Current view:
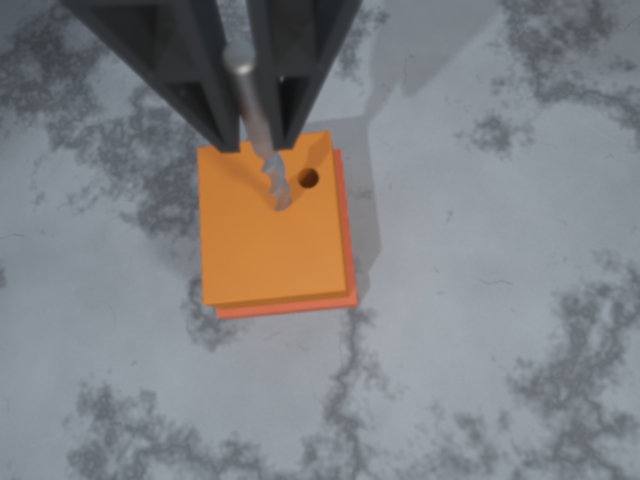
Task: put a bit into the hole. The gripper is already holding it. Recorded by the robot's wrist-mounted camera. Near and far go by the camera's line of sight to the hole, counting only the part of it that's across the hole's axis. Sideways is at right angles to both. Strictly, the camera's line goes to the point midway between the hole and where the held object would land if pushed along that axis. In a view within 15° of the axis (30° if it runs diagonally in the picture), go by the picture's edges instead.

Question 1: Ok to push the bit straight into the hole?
Not yet. Tilt the bit's rear end 5° left, pivoting on its lower end. Move the bit 12.4 mm right and 5.5 mm to the far side. Then slide it straight in.
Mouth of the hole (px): (308, 178)
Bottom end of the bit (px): (283, 205)
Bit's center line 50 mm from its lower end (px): (265, 144)
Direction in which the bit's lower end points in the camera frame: [0.02, 0.25, 0.97]
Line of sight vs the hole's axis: 21°
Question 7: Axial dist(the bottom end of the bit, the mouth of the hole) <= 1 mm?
Yes
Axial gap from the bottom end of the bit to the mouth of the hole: 0.5 mm
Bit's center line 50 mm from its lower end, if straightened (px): (248, 150)
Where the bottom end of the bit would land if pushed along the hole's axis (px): (283, 206)
